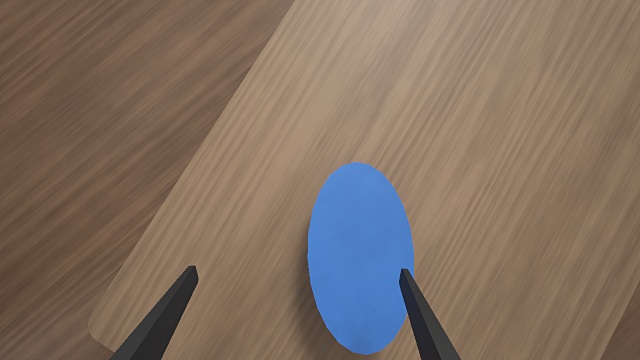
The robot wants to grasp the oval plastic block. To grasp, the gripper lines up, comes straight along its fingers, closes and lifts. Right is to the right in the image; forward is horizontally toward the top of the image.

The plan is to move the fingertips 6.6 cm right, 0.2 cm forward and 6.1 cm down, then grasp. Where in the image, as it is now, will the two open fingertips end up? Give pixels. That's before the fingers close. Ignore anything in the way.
[328, 247] and [466, 249]

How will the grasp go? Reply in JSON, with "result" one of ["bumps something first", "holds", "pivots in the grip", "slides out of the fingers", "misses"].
{"result": "bumps something first"}

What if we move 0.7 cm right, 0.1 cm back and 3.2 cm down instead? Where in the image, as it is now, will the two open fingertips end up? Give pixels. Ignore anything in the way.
[231, 259] and [395, 261]

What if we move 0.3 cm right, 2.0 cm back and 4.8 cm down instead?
[233, 283] and [383, 285]

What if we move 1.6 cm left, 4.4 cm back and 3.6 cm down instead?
[196, 329] and [358, 331]

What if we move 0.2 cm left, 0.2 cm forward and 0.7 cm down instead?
[199, 265] and [392, 268]

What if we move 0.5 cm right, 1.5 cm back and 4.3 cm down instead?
[234, 277] and [388, 279]

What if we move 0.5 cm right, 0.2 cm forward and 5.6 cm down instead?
[240, 247] and [382, 249]

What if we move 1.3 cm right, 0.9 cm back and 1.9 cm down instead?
[235, 280] and [414, 282]
